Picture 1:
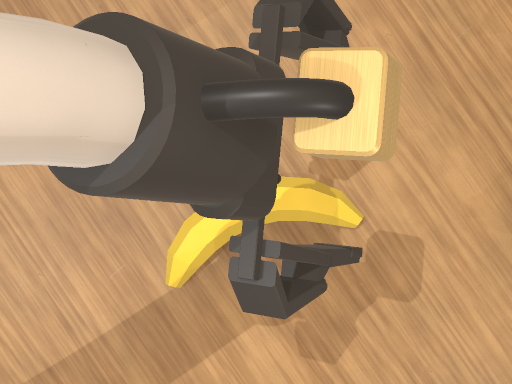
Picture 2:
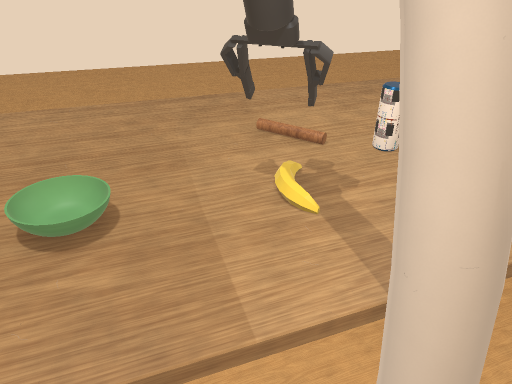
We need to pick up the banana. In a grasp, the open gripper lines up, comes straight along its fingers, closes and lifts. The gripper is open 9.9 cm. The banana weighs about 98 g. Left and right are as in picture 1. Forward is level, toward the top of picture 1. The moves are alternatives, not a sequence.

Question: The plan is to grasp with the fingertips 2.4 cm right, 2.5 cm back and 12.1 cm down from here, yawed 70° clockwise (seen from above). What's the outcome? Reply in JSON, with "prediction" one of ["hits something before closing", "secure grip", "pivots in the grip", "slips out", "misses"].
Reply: {"prediction": "hits something before closing"}

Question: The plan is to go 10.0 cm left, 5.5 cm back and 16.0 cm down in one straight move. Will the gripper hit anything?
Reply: Yes.

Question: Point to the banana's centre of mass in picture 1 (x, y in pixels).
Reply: [253, 216]

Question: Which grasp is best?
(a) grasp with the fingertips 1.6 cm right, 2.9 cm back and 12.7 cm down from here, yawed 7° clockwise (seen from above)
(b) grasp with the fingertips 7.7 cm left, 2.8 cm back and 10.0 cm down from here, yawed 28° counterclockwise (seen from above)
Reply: (a)

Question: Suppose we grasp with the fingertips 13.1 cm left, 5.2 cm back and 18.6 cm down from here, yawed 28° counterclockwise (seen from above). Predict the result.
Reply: A finger hits the table on the way in.
